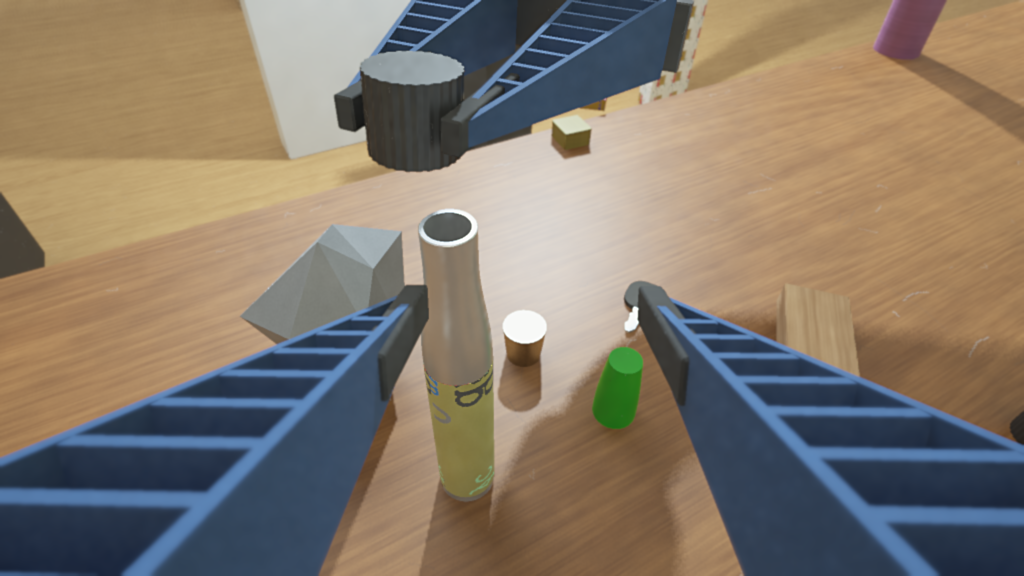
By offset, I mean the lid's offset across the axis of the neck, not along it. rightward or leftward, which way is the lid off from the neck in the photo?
leftward
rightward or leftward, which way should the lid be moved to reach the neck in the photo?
rightward
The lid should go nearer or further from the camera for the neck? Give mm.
Nearer, 3.9 mm.
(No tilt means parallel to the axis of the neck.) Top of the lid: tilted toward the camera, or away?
Away
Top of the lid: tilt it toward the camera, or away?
Toward
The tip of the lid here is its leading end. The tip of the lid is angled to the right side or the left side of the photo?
It is angled to the left side.
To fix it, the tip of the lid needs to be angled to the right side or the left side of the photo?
It needs to be angled to the right side.
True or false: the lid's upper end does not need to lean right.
true
